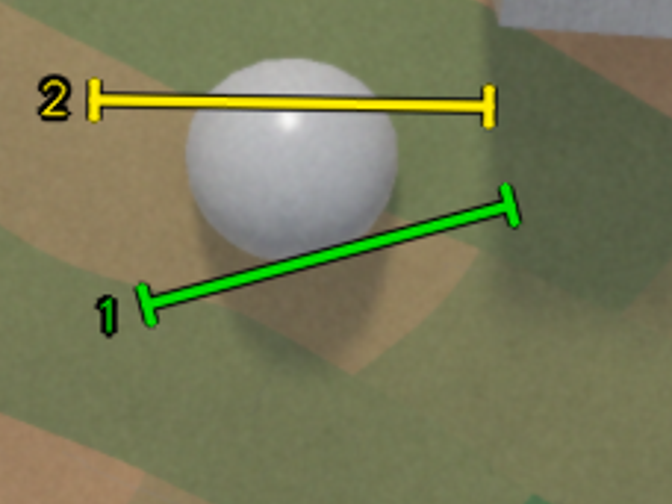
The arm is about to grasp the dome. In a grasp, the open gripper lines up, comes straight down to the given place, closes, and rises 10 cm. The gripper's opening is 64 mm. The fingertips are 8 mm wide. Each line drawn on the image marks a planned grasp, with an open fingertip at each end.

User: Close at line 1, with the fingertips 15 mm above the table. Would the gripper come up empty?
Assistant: Yes
